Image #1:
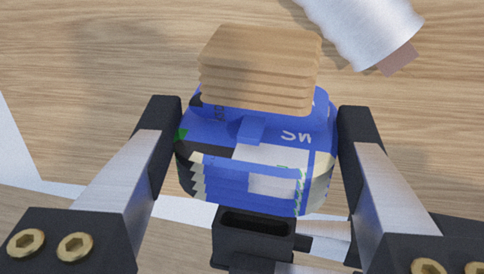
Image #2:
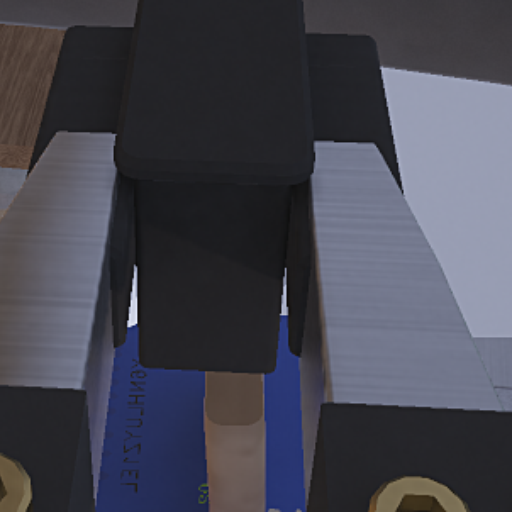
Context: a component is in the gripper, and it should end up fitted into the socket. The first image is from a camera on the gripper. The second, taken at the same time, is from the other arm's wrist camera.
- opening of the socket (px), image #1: (254, 221)
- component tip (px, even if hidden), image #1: (254, 204)
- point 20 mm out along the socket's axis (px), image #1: (257, 185)
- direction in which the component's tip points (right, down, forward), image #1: [-0.01, 0.76, 0.65]
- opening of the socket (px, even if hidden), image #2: (211, 247)
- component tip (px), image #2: (233, 333)
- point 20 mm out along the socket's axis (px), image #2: (207, 372)
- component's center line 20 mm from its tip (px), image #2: (237, 442)
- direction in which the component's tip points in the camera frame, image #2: [-0.06, -0.80, -0.60]
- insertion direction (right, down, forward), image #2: [0.00, -0.80, -0.60]
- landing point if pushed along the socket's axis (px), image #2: (238, 248)
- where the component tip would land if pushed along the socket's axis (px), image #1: (253, 227)
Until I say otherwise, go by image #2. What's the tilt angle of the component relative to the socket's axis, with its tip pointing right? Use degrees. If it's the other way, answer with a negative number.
-3
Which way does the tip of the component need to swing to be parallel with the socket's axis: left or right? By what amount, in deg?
3 degrees right
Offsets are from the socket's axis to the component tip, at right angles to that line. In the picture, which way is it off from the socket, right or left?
right
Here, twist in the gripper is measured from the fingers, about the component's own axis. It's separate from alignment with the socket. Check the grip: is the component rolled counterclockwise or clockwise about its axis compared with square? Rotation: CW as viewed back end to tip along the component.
clockwise
